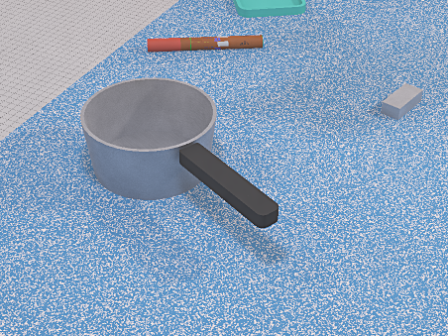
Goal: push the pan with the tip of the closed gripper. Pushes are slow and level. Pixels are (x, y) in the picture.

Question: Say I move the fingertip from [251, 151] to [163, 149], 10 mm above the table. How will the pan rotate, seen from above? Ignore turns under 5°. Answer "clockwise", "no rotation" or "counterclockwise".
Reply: counterclockwise
